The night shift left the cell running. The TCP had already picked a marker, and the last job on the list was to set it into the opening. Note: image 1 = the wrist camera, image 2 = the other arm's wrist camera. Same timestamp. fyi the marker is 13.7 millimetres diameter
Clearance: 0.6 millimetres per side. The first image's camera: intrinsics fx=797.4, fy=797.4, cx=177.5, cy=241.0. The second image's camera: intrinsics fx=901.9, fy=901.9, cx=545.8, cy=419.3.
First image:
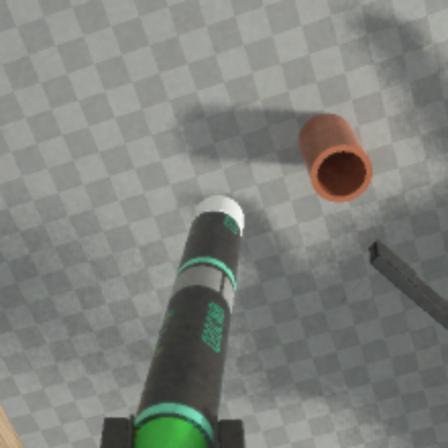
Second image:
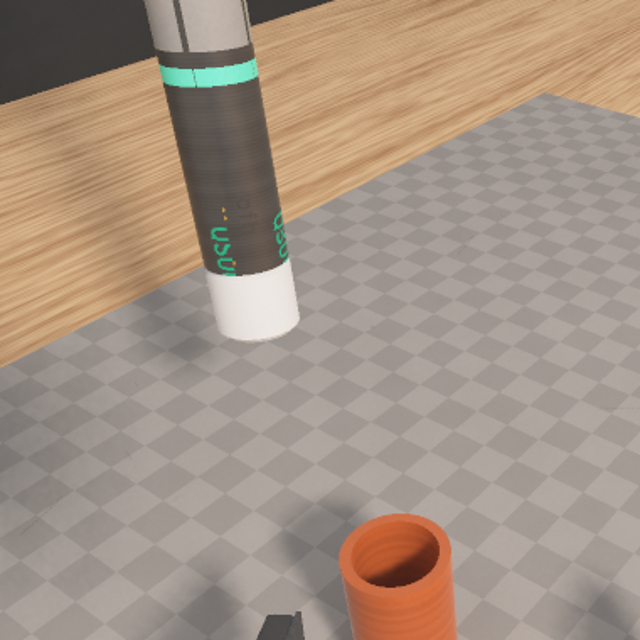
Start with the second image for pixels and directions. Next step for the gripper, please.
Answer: Swing the marker's rear end 7 degrees toward the viewer, pivoting on its leading end. Move the marker 15.5 mm to the right and 34.6 mm toward the viewer. Then slide it straight in.
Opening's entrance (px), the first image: (341, 174)
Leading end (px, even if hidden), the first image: (219, 217)
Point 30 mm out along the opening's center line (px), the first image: (360, 215)
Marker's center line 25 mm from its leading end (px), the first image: (211, 254)
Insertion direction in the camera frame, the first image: [0.01, -0.45, 0.89]
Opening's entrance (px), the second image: (395, 553)
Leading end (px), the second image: (260, 326)
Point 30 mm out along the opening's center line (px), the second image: (377, 415)
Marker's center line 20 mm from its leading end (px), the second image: (238, 216)
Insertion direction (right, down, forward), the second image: [-0.02, 0.77, 0.64]
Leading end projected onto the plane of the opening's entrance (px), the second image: (284, 439)
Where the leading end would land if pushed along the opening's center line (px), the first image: (216, 181)
